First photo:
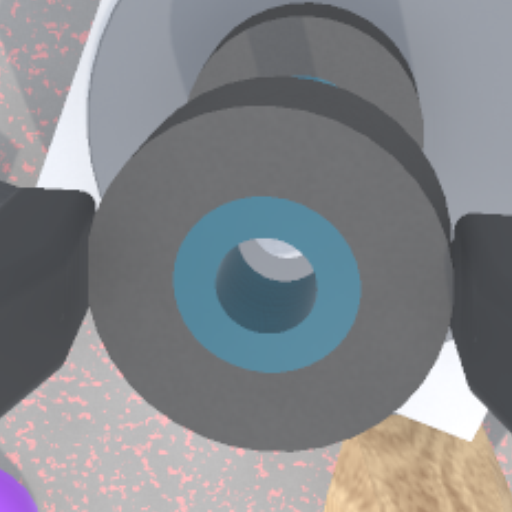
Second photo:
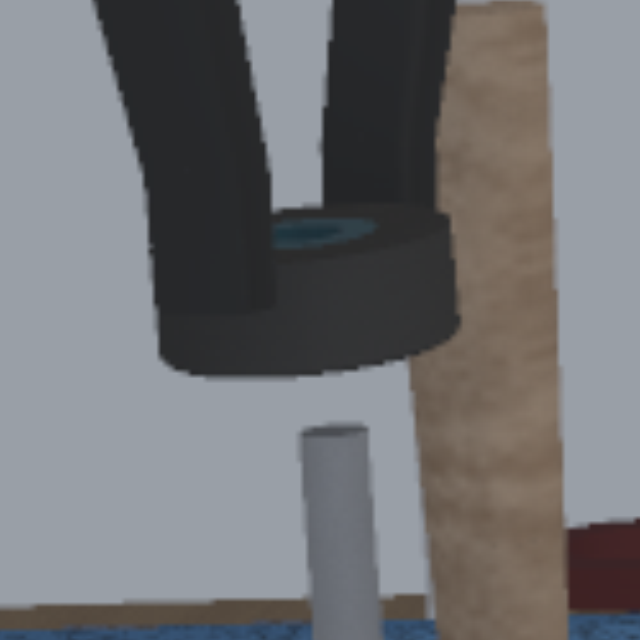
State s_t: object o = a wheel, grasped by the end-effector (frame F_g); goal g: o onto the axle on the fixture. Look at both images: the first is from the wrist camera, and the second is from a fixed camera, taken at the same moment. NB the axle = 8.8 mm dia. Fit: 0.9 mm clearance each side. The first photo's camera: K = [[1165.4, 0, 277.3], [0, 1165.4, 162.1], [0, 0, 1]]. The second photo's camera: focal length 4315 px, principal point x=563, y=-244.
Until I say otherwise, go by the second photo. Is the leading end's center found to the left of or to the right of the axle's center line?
left
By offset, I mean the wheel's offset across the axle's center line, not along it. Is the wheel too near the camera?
No
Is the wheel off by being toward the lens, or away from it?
Away from the lens, 1 mm.
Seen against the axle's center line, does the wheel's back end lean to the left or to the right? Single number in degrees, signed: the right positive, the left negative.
-1
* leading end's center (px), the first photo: x=283, y=238
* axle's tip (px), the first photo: x=286, y=224
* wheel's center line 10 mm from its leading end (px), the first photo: x=271, y=270
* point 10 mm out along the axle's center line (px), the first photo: x=281, y=253
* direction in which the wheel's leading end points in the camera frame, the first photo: [0.13, -0.28, 0.95]
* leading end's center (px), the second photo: x=310, y=345
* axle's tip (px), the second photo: x=333, y=430
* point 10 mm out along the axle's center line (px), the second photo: x=327, y=353
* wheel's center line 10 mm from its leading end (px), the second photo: x=303, y=268
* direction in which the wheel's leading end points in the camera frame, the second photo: [0.09, 0.99, 0.08]
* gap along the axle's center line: 11 mm
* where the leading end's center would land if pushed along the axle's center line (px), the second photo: x=317, y=430
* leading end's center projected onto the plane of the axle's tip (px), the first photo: x=288, y=207
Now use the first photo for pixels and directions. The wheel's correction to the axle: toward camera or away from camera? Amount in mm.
Away from camera, 2 mm.
